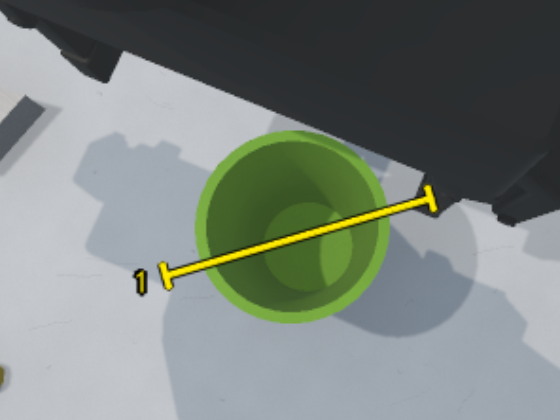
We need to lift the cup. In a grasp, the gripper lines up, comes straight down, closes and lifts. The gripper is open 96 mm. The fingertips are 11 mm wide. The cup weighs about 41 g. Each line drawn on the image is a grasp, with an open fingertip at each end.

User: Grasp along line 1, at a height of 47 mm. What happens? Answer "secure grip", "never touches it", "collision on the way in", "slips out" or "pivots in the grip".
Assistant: secure grip
